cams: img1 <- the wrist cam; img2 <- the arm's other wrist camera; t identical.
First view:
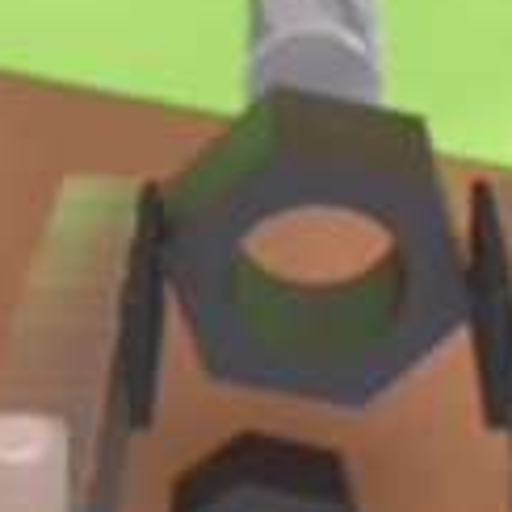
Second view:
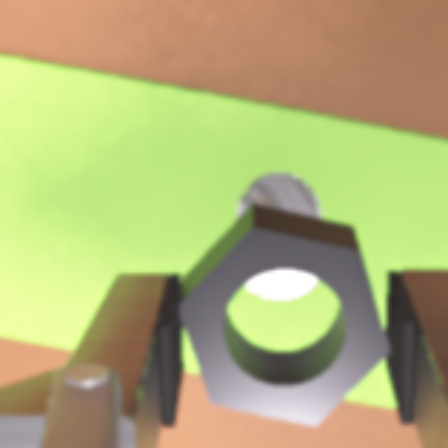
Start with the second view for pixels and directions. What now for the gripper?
Shift the gripped nut 1.3 mm to the far side. Then push it straight on.
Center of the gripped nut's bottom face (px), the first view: (316, 212)
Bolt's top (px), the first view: (311, 90)
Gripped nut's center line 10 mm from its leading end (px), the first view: (317, 264)
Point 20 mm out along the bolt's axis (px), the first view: (313, 174)
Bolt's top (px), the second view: (281, 256)
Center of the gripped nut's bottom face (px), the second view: (283, 297)
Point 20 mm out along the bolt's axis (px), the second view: (284, 294)
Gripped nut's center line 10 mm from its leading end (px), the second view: (284, 320)
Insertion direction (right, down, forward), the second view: [0.00, -0.28, 0.96]
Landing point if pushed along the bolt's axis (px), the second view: (280, 248)
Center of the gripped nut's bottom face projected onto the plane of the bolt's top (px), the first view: (313, 101)

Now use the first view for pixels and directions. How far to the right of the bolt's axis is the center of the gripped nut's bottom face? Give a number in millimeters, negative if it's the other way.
0.2
